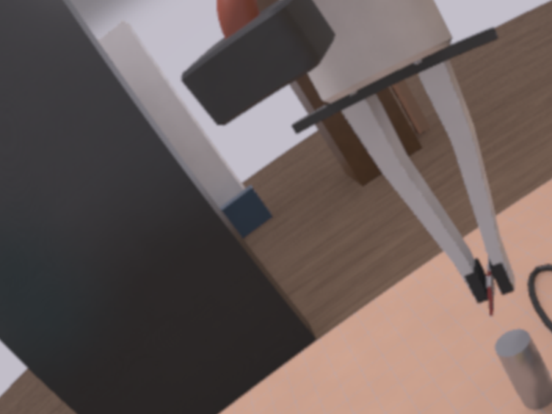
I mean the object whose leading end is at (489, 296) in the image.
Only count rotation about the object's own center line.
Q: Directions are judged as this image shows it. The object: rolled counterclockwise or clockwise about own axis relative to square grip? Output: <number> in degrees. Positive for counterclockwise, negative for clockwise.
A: -19.0
